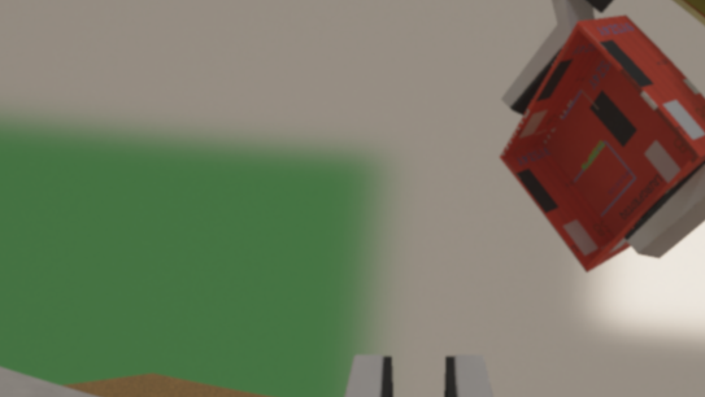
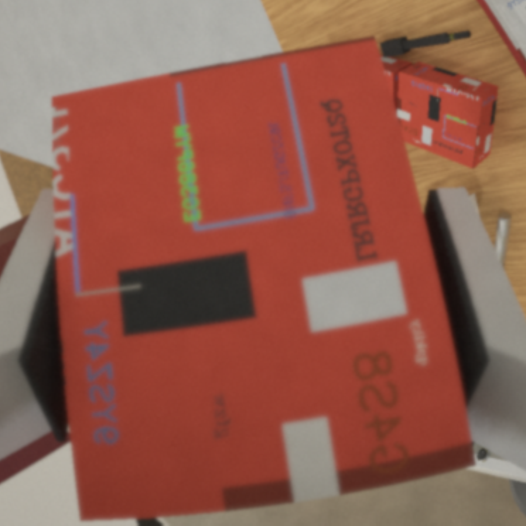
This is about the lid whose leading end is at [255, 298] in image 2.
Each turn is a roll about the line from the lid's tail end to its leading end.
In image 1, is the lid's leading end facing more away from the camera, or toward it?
toward

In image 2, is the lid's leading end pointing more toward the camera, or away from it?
away

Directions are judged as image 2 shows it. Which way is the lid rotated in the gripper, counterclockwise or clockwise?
counterclockwise
